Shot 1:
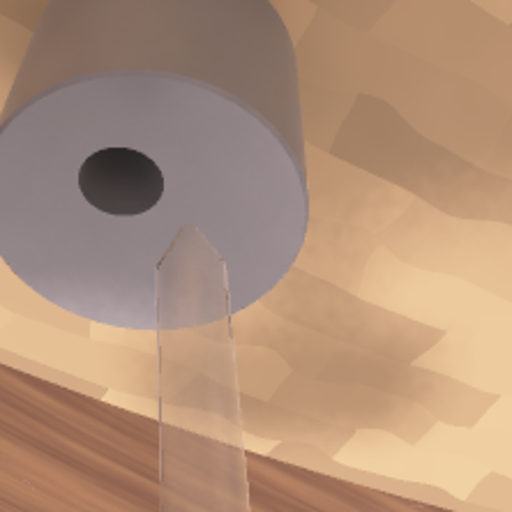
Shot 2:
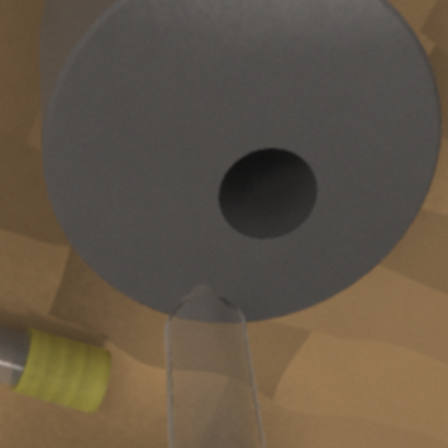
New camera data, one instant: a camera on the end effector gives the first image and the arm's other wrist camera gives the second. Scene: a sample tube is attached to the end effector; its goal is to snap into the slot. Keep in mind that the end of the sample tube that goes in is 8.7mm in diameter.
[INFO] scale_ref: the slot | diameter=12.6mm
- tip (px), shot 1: (188, 229)
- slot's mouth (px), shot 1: (120, 182)
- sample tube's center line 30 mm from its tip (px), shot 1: (199, 415)
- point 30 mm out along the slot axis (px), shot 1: (93, 330)
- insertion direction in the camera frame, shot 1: [0.10, -0.53, 0.84]
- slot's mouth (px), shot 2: (268, 194)
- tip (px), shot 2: (202, 293)
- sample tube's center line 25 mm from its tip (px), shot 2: (215, 433)
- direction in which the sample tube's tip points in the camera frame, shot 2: [0.00, -0.28, 0.96]
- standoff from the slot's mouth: 15.0 mm
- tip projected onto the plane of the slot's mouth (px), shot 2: (184, 229)
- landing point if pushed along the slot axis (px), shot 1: (194, 162)

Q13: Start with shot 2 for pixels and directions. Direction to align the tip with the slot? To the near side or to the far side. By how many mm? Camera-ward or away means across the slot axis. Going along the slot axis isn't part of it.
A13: near side, 0.7 mm

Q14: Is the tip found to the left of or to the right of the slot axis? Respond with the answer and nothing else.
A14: left

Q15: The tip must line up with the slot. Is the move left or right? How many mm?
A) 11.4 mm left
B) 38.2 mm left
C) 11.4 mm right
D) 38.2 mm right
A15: C

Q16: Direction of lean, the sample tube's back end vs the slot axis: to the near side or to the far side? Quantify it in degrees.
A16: near side, 3 degrees

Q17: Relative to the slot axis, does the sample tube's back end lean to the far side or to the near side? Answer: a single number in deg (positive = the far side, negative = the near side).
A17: -3

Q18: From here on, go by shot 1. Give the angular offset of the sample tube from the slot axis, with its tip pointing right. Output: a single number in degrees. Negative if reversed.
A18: -6

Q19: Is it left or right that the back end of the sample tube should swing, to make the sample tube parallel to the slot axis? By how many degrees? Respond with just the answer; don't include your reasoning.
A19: left, 6 degrees
